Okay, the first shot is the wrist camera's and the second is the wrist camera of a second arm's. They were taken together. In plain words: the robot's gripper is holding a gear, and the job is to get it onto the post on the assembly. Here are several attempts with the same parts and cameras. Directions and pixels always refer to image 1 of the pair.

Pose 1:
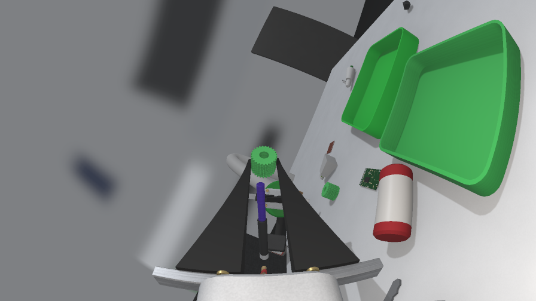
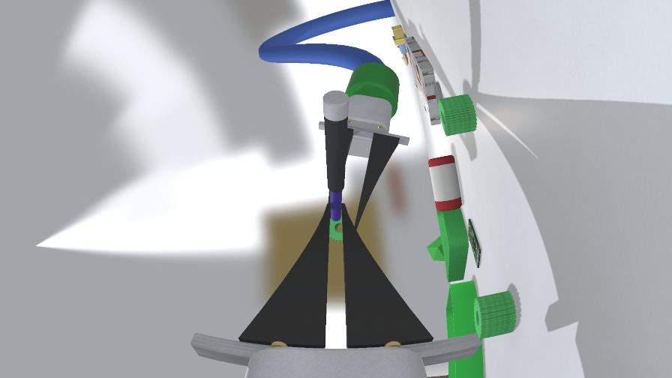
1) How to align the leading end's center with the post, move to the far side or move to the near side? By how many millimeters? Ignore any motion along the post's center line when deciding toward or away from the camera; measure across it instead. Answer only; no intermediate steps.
2.1 mm to the near side
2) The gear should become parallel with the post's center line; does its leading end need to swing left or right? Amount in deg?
3.1° right
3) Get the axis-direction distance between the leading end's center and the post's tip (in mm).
15.9

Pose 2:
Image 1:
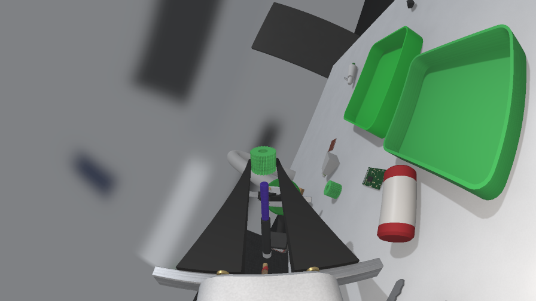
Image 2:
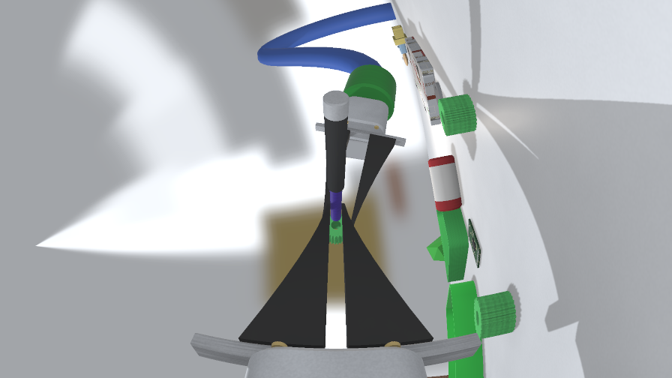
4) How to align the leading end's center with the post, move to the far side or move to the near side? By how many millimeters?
0.0 mm
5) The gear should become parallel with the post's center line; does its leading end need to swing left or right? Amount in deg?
0.0°
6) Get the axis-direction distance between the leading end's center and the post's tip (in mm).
15.8

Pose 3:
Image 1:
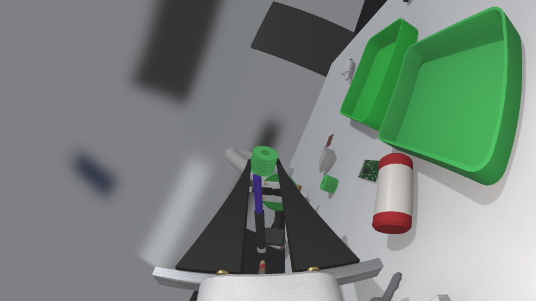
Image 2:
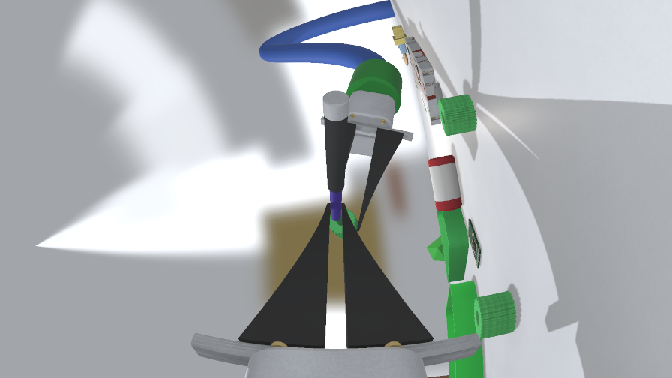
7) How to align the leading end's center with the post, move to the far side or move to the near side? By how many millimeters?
0.8 mm to the far side
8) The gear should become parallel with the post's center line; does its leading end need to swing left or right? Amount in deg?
13.7° right
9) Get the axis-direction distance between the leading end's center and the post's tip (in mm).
6.5

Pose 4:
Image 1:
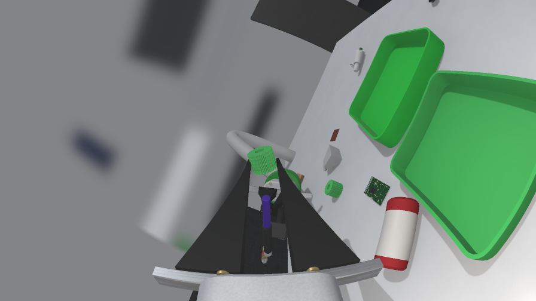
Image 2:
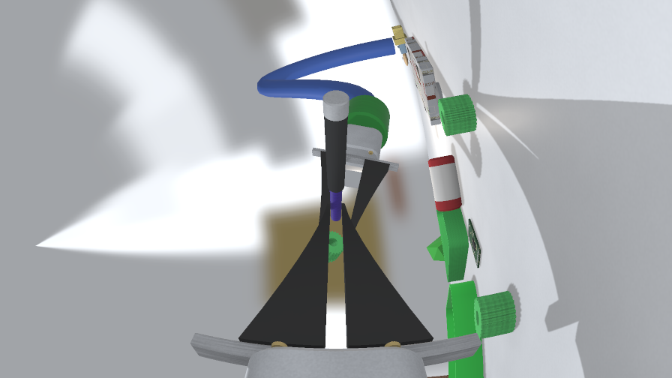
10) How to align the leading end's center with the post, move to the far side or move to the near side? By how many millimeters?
12.6 mm to the near side
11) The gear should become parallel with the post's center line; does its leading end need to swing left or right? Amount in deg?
15.9° left
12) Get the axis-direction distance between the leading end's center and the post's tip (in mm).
25.0

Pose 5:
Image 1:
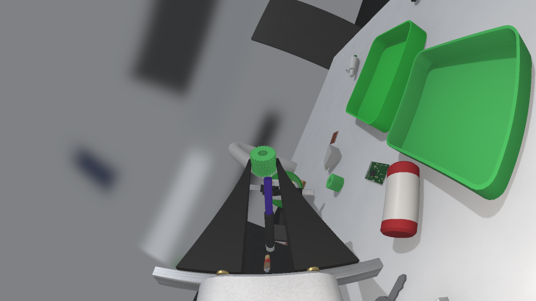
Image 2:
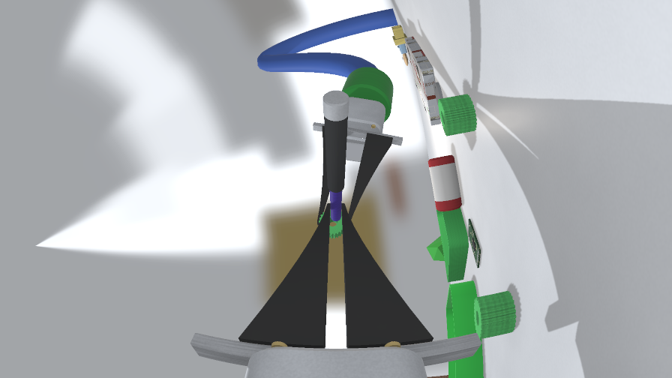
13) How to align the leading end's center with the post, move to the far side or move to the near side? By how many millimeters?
0.3 mm to the far side
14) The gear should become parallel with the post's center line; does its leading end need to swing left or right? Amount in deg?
1.8° left
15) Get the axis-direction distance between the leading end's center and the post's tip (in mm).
11.1

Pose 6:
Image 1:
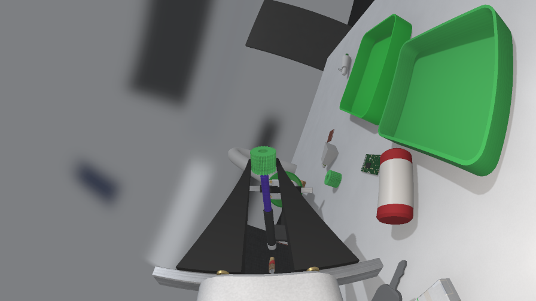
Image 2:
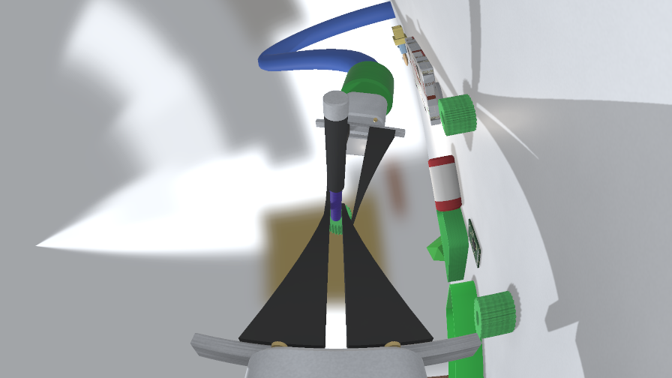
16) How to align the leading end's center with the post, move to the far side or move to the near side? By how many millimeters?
8.3 mm to the far side
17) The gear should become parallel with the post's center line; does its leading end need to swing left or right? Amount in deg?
3.4° right
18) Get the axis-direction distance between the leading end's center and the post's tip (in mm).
11.6
